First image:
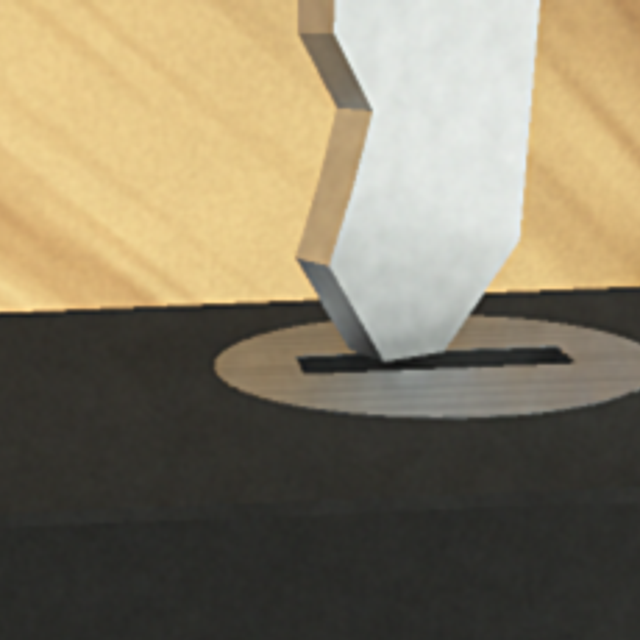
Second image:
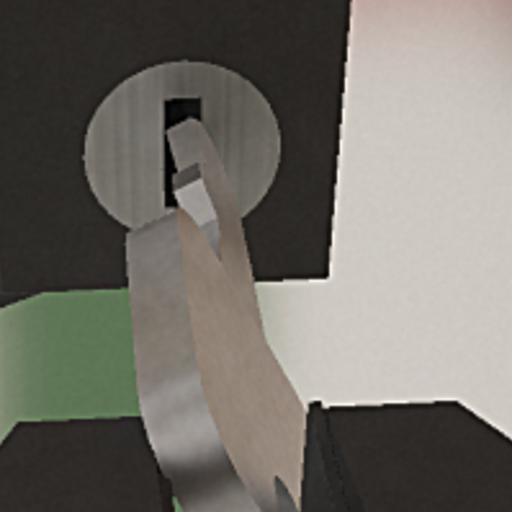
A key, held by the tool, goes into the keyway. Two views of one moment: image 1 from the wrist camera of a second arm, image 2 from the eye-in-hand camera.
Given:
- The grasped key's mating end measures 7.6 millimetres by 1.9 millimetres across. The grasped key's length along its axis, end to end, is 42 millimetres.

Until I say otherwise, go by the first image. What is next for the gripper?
Twist the key 27° clockwise, as seen from its tail end. Shift the key 1 mm right and 1 mm towards the camera. Then guide it straight in.
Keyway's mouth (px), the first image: (432, 361)
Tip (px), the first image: (396, 350)
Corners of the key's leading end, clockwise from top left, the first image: (349, 350), (408, 341), (443, 351), (384, 361)
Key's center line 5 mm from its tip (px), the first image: (404, 178)
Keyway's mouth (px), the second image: (182, 154)
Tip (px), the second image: (196, 141)
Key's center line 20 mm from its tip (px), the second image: (225, 308)
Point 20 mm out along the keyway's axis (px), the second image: (208, 321)
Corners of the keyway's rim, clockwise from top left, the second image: (163, 98), (201, 97), (200, 206), (164, 208)
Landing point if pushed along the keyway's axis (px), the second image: (196, 140)
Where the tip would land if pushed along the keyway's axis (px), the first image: (396, 355)

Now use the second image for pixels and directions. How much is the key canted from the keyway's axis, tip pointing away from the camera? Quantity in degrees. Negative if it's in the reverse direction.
0

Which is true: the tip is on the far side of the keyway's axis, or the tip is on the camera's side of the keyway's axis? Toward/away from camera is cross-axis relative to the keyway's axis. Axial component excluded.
Camera's side

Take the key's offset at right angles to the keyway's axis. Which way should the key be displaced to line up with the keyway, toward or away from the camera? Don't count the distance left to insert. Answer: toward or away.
away

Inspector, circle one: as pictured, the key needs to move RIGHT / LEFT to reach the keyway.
Left

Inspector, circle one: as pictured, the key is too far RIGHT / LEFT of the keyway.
Right
